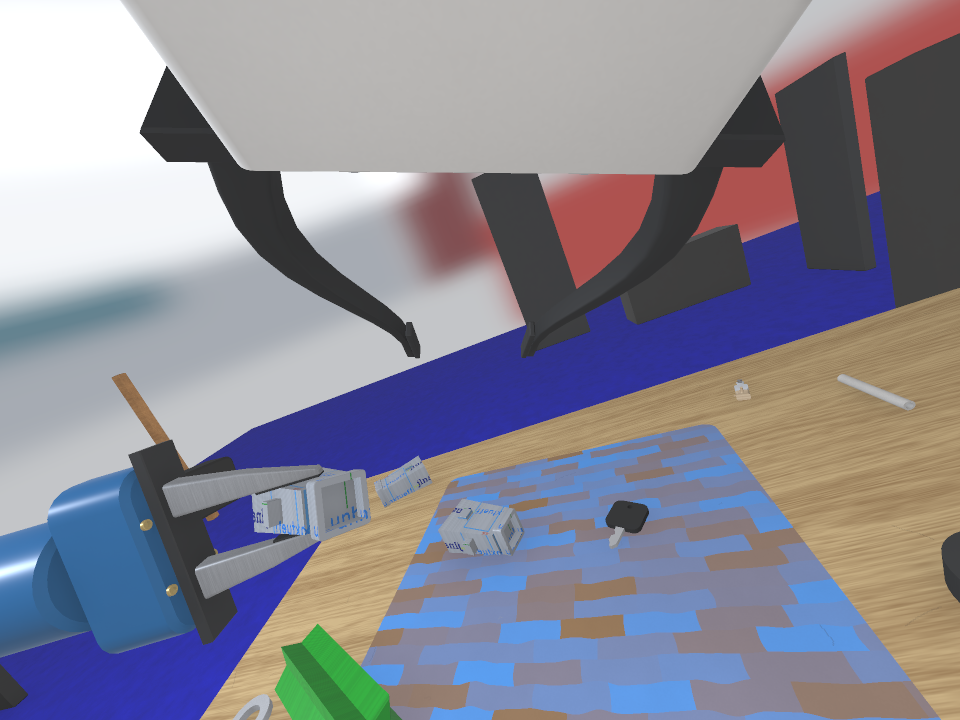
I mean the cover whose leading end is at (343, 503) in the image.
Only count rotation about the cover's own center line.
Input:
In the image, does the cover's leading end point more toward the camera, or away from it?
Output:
toward
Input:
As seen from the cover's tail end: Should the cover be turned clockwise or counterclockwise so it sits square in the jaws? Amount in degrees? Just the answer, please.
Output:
clockwise, 14°
